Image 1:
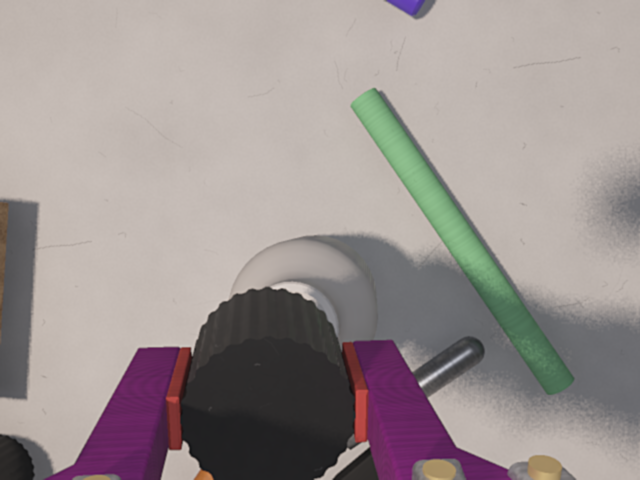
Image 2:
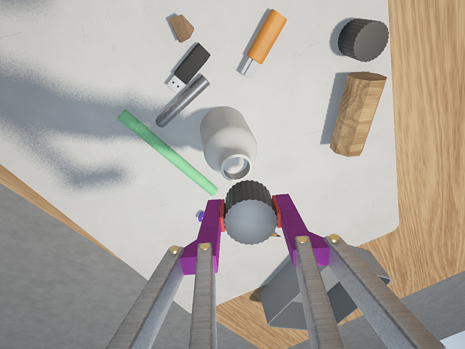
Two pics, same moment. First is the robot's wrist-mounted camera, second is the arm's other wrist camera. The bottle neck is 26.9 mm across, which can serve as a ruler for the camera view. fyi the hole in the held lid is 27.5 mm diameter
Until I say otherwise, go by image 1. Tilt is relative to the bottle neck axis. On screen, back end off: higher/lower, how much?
Lower, 13°
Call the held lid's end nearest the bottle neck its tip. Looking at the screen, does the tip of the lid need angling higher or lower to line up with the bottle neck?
Lower
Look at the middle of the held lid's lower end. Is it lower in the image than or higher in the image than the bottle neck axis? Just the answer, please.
higher
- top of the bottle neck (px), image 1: x=291, y=329
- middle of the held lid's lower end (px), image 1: x=267, y=355
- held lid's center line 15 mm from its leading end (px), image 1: x=268, y=386
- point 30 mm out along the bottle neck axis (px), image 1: x=275, y=350
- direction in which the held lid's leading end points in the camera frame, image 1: [-0.08, -0.25, 0.96]
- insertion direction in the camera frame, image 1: [0.08, -0.03, 1.00]
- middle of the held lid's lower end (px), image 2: x=248, y=200
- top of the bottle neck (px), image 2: x=236, y=168
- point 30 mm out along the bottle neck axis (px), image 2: x=244, y=191
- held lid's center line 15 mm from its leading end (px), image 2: x=249, y=212
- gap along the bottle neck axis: 39.9 mm
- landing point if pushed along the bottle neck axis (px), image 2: x=237, y=169
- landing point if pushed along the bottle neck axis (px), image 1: x=289, y=326
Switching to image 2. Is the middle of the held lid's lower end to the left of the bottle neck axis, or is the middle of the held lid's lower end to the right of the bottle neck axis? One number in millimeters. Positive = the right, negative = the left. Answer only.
0.3
